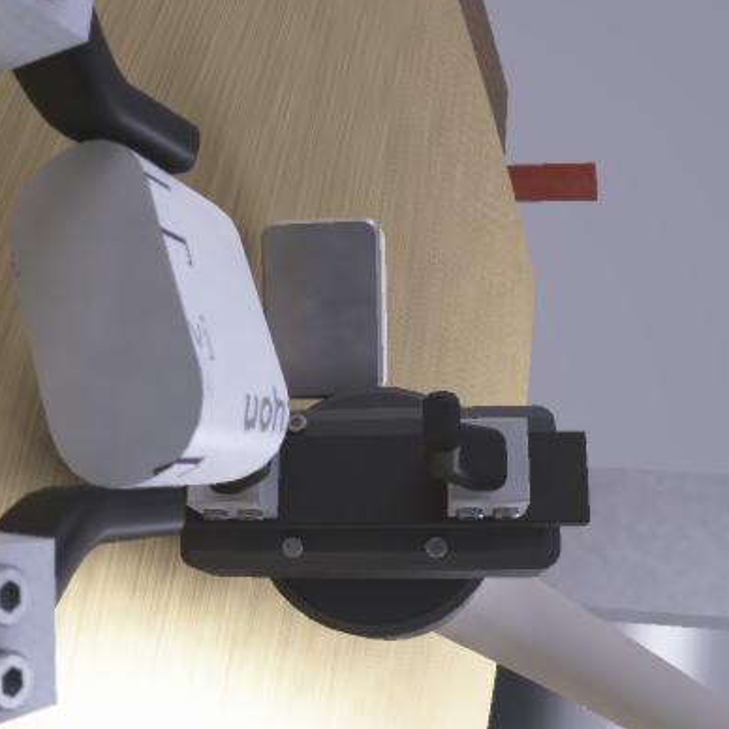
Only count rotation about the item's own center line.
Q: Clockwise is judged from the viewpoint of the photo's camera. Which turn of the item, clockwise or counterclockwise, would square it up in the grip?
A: clockwise

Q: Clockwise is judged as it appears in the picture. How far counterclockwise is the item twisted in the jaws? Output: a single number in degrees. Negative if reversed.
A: 20

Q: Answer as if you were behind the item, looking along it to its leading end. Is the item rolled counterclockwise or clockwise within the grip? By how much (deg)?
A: counterclockwise, 20 degrees
